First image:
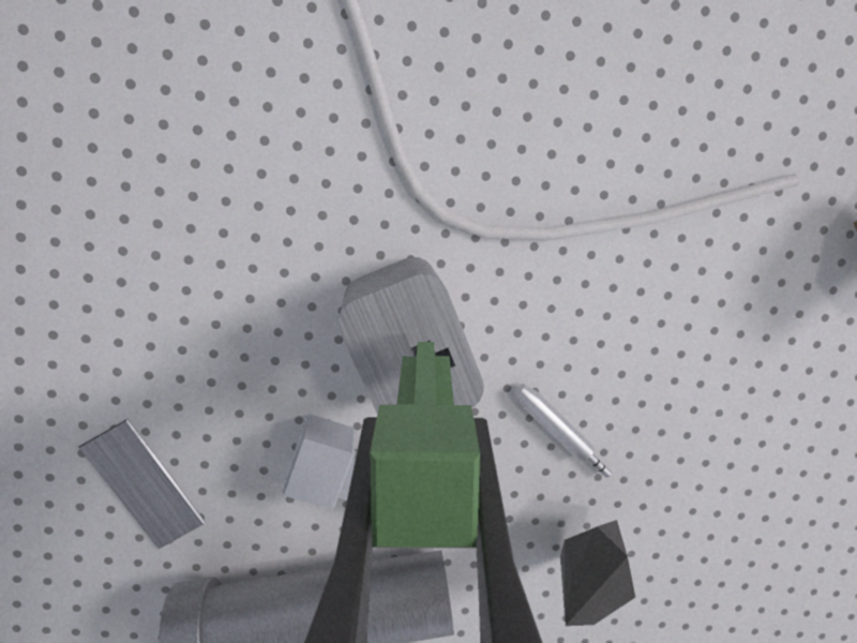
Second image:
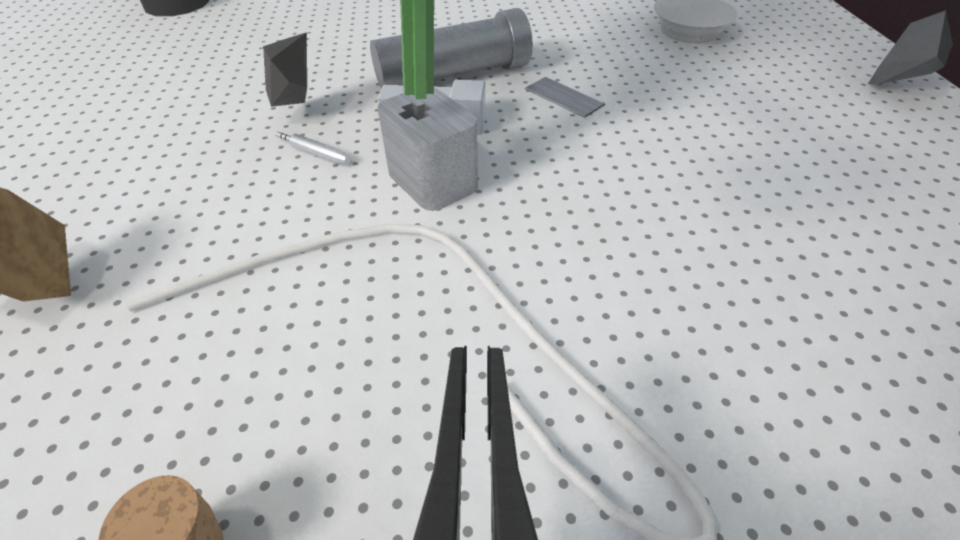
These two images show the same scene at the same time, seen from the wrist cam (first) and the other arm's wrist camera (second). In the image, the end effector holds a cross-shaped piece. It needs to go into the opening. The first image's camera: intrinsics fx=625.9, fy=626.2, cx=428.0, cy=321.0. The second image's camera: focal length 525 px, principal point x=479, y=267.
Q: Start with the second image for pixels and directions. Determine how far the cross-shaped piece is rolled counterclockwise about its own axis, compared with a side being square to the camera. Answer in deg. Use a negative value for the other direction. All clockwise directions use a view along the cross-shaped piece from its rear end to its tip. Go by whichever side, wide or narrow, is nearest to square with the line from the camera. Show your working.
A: Across its tip, its midline runs from x=404, y=93 to x=432, y=91
Square to the camera, that would run from x=404, y=91 to x=433, y=92
So it's rolled about 10° counterclockwise
=> +10
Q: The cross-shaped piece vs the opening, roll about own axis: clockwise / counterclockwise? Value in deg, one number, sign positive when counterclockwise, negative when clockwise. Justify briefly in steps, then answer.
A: Across its tip, its midline runs from x=404, y=93 to x=432, y=91
Matched to the opening, that would run from x=406, y=95 to x=430, y=89
So it's rolled about 22° clockwise
=> -22
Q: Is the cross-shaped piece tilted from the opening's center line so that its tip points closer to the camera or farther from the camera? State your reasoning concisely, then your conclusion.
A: Tip at x=418, y=92
30 mm back along its center line: x=417, y=25
If it were straight, that would be at x=411, y=26
The difference has a component of 1.3 px farther from the camera
At about 1.01 px/mm, that's 1.3 / 1.01 = 1.3 mm
Its rear end leans asin(1.3 / 30) = 2° that way, so its tip points closer to the camera
=> closer
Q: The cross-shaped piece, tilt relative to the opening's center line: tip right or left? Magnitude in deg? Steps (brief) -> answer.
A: Tip at x=418, y=92
30 mm back along its center line: x=417, y=25
If it were straight, that would be at x=411, y=26
The difference has a component of 6.1 px right
At about 2.37 px/mm, that's 6.1 / 2.37 = 2.6 mm
Its rear end leans asin(2.6 / 30) = 5° that way, so its tip points left
=> left, 5°
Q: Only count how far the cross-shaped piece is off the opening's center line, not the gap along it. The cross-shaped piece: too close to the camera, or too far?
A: Too close
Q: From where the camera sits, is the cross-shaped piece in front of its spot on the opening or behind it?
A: in front
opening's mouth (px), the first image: x=429, y=365
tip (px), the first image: x=425, y=364
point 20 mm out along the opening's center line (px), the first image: x=436, y=387
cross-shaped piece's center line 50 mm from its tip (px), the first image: x=425, y=442
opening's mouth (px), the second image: x=414, y=111
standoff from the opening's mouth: 12.2 mm
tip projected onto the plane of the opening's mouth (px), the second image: x=421, y=115
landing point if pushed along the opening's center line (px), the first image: x=422, y=352
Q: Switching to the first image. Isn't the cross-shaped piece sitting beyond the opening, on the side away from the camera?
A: No
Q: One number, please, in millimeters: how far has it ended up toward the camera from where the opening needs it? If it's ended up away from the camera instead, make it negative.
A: +4.9 mm
